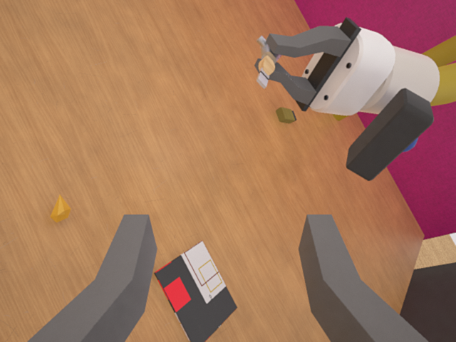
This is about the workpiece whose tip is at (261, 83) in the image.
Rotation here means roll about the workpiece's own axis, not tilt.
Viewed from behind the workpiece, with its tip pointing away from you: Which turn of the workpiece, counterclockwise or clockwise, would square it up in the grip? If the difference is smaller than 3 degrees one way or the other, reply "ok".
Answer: Clockwise

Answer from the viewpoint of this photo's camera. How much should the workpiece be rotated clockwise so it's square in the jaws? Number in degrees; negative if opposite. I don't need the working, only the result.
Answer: -22

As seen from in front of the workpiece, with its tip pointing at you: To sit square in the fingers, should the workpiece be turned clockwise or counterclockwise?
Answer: Counterclockwise
